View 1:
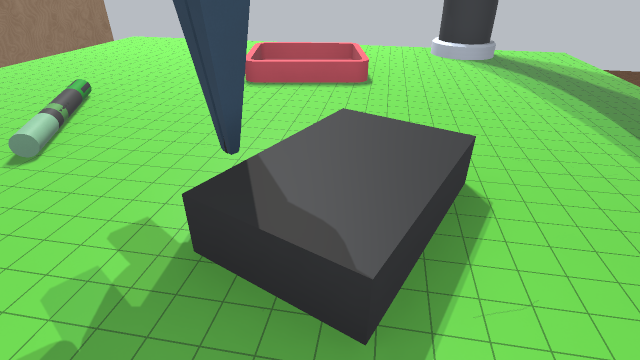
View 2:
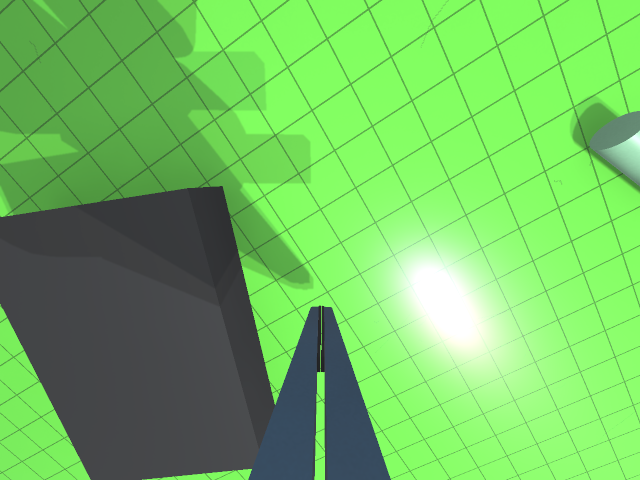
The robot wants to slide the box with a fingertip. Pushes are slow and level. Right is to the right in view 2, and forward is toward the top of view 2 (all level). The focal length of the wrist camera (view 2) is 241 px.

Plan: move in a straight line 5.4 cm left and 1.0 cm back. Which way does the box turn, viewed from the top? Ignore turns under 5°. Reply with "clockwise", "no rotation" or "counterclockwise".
no rotation
